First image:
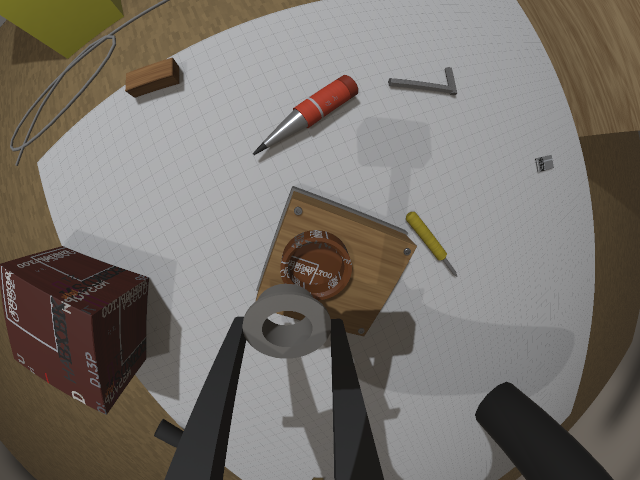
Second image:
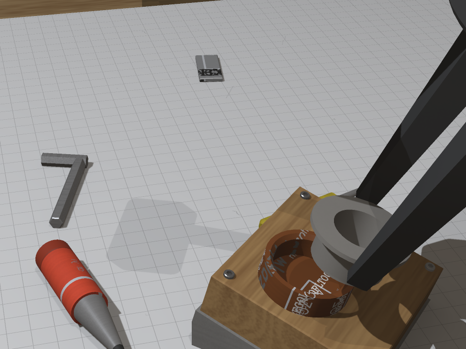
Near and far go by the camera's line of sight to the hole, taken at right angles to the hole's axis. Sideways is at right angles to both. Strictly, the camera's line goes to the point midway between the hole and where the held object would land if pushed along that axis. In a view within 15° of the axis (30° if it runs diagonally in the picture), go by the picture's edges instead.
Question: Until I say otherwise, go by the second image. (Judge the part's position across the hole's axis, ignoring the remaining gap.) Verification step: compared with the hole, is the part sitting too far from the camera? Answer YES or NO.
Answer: NO

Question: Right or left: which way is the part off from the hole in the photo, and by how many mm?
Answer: Right, 13.2 mm

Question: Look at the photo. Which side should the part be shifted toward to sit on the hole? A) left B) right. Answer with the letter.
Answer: A

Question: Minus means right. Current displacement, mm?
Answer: -13.2 mm

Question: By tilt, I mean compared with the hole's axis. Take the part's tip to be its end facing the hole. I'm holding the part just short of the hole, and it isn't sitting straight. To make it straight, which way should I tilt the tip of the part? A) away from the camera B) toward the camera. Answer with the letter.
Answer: A
